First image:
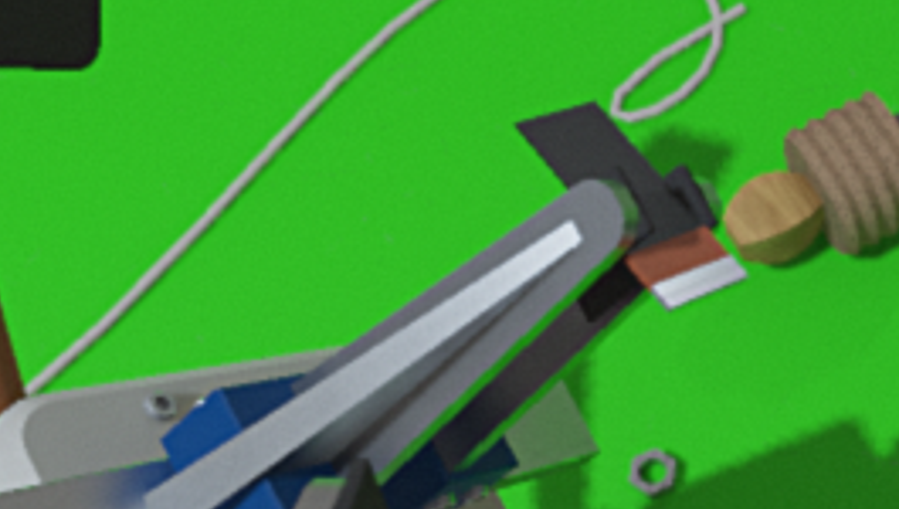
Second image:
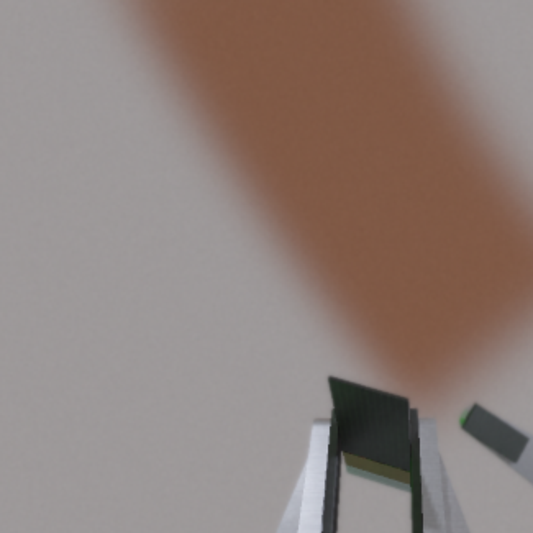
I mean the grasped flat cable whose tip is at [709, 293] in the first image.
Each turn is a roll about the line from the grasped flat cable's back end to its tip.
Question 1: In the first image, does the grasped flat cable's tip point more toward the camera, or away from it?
toward
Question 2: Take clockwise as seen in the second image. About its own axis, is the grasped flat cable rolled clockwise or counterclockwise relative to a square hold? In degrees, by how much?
20° clockwise
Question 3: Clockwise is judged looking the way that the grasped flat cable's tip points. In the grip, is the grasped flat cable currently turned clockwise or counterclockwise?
clockwise
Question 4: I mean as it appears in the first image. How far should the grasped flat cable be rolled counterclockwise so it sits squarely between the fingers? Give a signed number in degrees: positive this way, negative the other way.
-20
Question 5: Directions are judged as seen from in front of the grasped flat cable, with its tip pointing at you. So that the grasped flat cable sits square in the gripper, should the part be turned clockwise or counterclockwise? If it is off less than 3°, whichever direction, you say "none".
clockwise
